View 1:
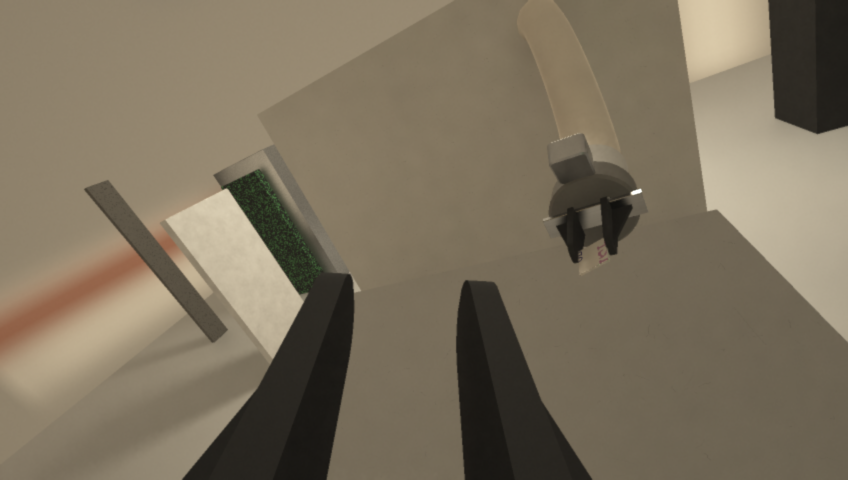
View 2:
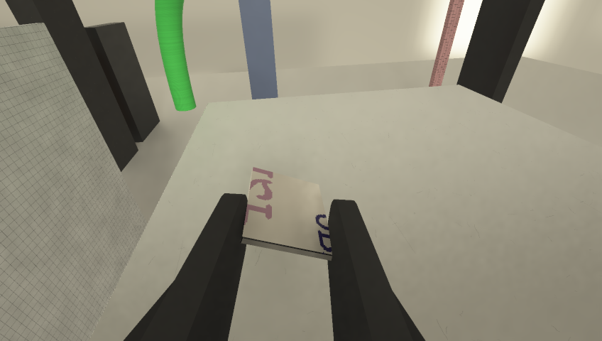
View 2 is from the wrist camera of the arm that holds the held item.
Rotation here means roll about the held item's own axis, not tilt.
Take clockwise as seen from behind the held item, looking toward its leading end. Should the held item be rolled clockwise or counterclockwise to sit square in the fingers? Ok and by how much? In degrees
17° counterclockwise
